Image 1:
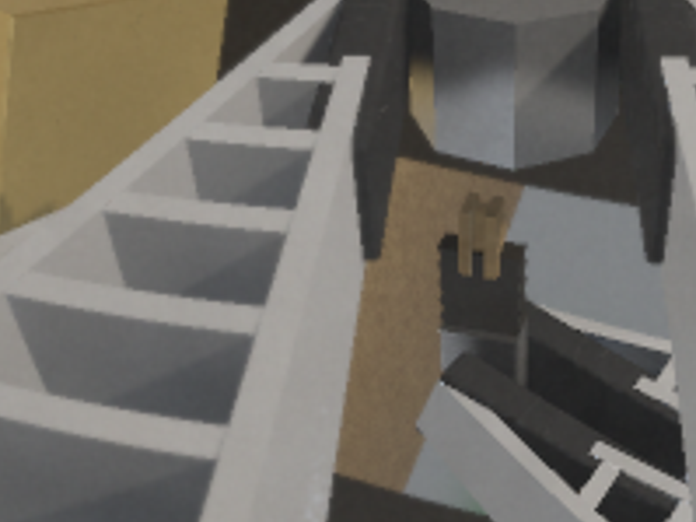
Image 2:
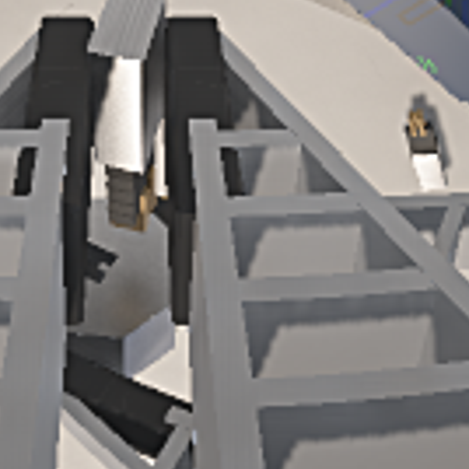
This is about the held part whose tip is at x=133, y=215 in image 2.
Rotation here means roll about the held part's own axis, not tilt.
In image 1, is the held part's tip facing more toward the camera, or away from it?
Toward
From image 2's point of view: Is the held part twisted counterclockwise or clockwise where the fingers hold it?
Clockwise
